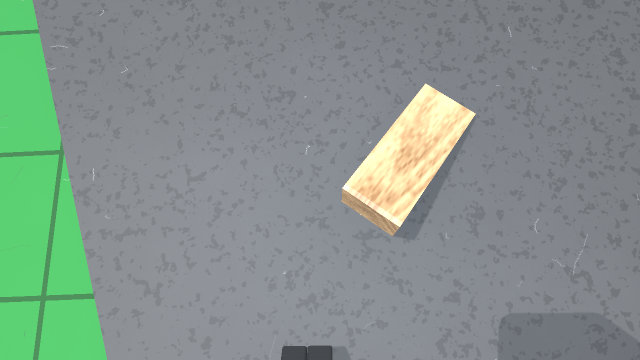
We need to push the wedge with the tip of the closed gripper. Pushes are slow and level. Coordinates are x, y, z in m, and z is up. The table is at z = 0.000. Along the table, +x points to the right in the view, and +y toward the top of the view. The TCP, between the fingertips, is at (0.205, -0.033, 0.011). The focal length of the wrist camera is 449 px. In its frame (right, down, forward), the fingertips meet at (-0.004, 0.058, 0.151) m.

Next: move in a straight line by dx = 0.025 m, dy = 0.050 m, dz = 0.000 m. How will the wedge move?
It slides along with almost no turn.

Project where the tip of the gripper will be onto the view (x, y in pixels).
(377, 205)
